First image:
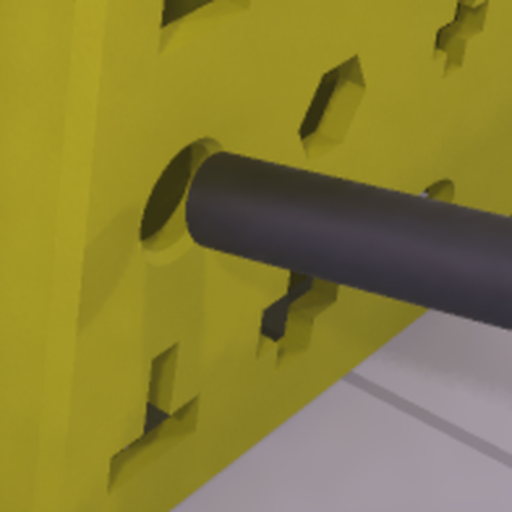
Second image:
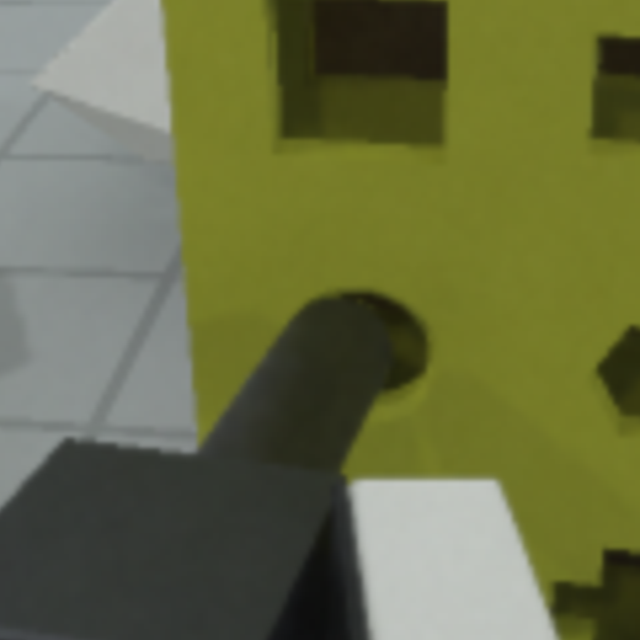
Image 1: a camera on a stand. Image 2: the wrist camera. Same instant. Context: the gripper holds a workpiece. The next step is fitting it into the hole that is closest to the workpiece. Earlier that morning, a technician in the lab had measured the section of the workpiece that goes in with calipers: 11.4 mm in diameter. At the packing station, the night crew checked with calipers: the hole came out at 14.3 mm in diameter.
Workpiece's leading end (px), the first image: (215, 199)
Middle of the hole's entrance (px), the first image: (183, 202)
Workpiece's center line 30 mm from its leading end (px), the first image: (445, 257)
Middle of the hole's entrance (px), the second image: (361, 356)
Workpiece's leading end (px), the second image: (336, 351)
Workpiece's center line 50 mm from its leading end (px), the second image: (216, 553)
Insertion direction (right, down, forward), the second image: [0.24, -0.67, 0.70]
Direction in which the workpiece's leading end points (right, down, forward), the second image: [0.25, -0.49, 0.84]
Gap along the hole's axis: 5.4 mm
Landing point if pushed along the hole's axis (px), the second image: (346, 325)
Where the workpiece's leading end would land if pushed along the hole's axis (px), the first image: (178, 181)
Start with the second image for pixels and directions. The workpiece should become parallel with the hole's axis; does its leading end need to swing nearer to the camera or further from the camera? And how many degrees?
Nearer, 13°
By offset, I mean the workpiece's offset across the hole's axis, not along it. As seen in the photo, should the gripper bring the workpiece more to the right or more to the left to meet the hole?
It should bring it more to the right.
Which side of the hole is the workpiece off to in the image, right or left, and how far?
Left, 2.6 mm
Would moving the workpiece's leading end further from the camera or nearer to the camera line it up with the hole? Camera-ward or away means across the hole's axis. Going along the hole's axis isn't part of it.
Further
